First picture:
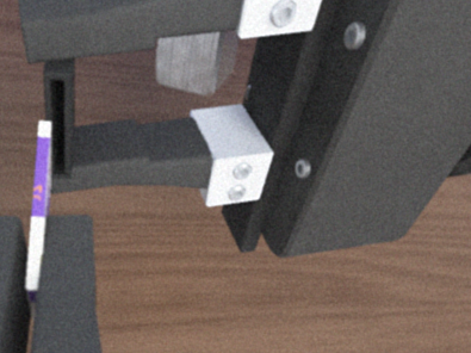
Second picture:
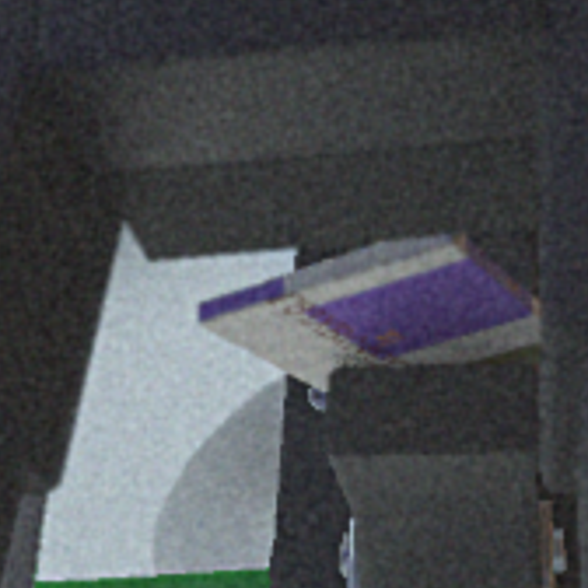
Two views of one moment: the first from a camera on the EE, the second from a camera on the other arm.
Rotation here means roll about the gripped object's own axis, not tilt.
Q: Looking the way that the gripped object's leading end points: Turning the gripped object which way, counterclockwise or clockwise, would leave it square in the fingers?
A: Counterclockwise

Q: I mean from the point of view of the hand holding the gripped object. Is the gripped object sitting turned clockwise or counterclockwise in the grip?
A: Clockwise

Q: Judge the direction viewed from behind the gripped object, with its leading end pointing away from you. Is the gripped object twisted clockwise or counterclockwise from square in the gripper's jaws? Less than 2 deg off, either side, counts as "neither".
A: Clockwise

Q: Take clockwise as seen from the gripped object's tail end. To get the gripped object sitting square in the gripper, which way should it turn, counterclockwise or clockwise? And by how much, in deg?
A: Counterclockwise, 8 deg
